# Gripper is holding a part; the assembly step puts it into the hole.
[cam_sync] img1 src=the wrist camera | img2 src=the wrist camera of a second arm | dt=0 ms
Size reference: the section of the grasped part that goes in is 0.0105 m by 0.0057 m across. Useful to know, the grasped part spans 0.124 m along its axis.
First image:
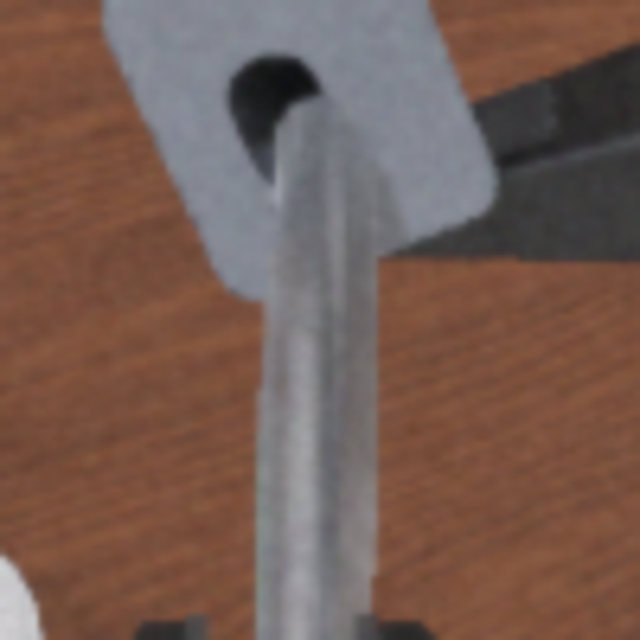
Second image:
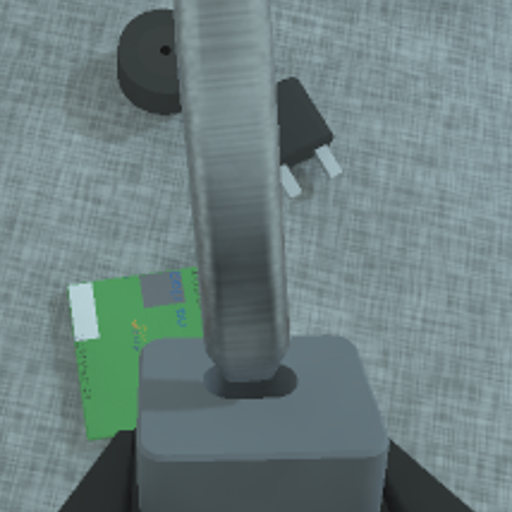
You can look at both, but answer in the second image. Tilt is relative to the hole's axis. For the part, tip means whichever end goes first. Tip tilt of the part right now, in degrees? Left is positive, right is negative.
-5.6°
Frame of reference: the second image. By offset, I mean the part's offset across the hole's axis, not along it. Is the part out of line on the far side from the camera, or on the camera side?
On the camera side, 3.2 mm.
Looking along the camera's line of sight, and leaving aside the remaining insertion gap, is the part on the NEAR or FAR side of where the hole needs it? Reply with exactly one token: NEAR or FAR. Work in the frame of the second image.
NEAR
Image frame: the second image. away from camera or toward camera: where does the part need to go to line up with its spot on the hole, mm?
away from camera, 3.2 mm
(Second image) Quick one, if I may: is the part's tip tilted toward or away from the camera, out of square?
Toward
